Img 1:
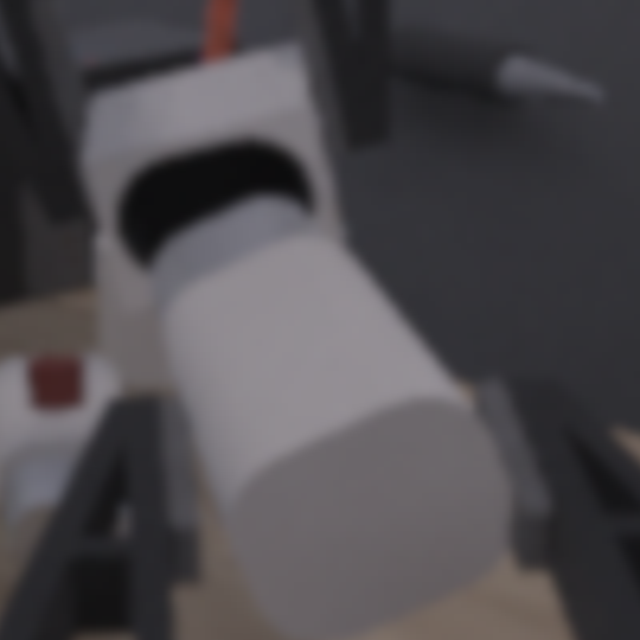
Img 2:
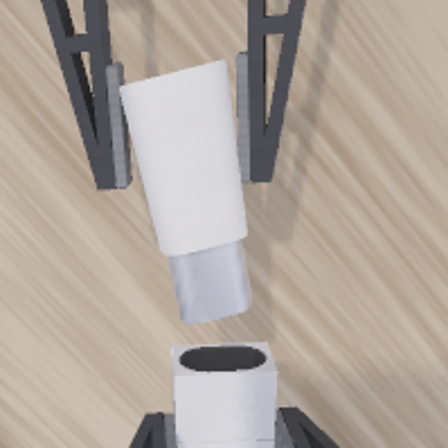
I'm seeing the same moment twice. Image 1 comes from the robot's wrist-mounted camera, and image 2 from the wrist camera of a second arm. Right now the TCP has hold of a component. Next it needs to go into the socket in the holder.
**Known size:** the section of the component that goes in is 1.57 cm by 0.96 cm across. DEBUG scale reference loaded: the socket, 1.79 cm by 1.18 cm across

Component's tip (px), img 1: (232, 261)
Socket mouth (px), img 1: (215, 210)
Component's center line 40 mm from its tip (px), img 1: (346, 472)
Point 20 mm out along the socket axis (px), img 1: (215, 281)
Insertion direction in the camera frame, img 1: [0.08, -0.42, 0.91]
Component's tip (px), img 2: (216, 313)
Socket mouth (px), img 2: (222, 358)
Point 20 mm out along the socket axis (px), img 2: (223, 269)
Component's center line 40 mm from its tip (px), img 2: (179, 115)
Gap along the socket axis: 9.7 mm
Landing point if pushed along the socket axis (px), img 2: (216, 354)
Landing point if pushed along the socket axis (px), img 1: (231, 227)
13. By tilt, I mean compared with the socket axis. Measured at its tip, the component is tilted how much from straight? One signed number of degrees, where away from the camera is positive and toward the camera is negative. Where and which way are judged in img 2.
-7°
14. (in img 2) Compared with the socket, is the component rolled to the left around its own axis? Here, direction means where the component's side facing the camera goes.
No
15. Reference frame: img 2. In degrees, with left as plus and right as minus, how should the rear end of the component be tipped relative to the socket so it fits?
-11°
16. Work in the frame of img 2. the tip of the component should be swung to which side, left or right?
left
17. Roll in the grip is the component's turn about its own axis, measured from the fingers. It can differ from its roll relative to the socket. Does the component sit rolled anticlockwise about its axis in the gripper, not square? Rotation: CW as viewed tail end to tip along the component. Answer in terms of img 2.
Yes
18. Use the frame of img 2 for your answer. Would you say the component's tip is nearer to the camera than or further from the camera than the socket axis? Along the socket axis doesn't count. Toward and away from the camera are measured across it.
Further
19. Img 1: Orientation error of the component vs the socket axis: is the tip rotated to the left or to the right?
Left
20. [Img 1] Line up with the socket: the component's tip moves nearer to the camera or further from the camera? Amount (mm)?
Nearer, 1.7 mm
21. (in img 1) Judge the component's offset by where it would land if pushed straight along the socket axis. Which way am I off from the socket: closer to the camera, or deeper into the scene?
Deeper into the scene.
